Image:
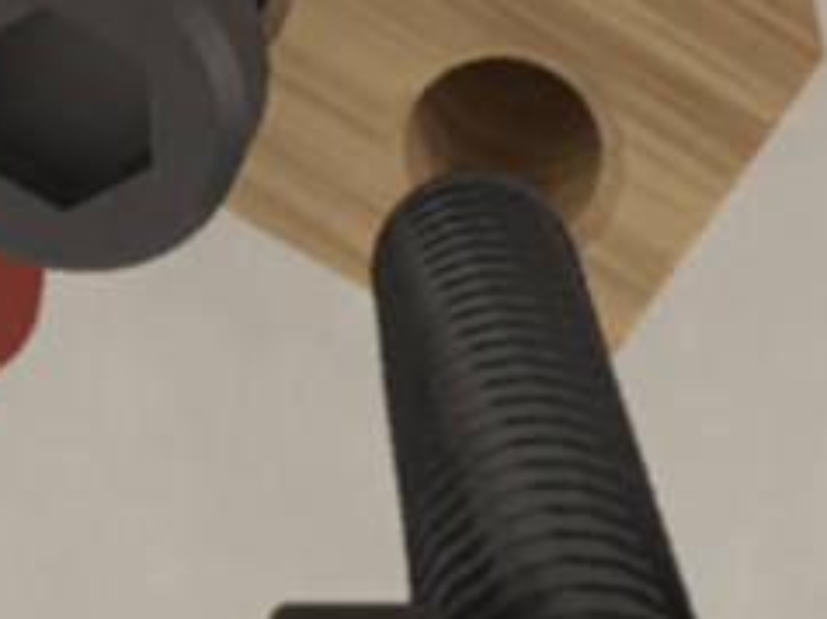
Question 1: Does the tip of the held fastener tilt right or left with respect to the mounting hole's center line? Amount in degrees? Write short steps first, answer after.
Tip at x=472, y=262
30 mm back along its center line: x=513, y=447
If it were straight, that would be at x=435, y=451
The difference has a component of 76.1 px right
At about 15.59 px/mm, that's 76.1 / 15.59 = 4.9 mm
Its back end leans asin(4.9 / 30) = 9° that way, so its tip points left
Final answer: 9° left

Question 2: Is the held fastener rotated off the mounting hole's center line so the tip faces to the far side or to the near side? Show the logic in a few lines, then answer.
Tip at x=472, y=262
30 mm back along its center line: x=513, y=447
If it were straight, that would be at x=435, y=451
The difference has a component of 15.9 px to the near side
At about 13.55 px/mm, that's 15.9 / 13.55 = 1.2 mm
Its back end leans asin(1.2 / 30) = 2° that way, so its tip points to the far side
Final answer: far side

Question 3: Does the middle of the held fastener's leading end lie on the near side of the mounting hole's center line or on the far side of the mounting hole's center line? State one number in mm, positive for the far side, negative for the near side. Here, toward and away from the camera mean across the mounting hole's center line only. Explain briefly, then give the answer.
Tip at x=472, y=262, mounting hole at x=501, y=161
Gap along the axis ≈ 19.3 mm
Pushed straight in, it lands at x=490, y=169
Its miss has a component of 9.3 px to the far side
Scale that way ≈ 11.1 px/mm
Offset = 9.3 / 11.1 = 0.8 mm
Final answer: 0.8

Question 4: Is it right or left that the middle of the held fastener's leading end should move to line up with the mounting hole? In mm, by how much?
0.7 mm right
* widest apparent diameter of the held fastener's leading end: 189 px
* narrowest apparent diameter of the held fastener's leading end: 172 px
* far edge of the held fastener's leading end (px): x=457, y=346
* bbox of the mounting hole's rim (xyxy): [400, 64, 602, 255]
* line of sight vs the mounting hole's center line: 22°
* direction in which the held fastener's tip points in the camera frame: [-0.17, -0.49, 0.86]
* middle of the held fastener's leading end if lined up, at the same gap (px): x=484, y=254
